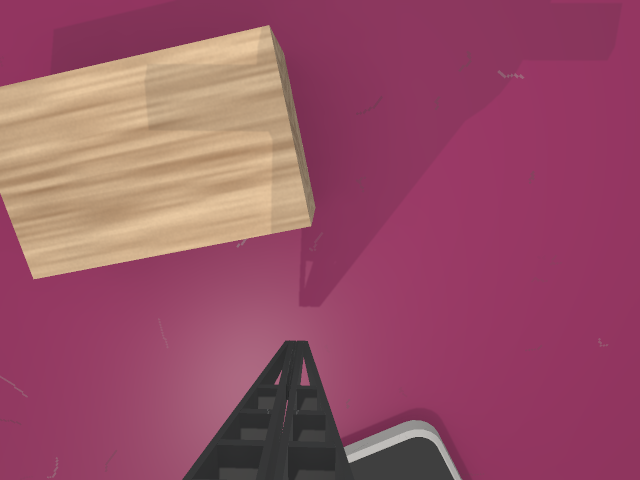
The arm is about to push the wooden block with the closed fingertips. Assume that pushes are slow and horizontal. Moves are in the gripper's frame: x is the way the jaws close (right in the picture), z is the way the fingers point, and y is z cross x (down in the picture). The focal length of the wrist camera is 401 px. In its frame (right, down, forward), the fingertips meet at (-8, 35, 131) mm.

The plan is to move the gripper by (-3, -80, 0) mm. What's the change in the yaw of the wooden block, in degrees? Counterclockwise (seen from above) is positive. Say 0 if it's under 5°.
40

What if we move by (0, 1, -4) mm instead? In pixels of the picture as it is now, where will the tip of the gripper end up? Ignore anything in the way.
(295, 355)

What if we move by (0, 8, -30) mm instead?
(287, 432)

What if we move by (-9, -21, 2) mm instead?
(268, 283)

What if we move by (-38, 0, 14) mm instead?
(195, 325)

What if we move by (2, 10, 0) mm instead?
(301, 374)

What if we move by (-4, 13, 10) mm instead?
(286, 366)
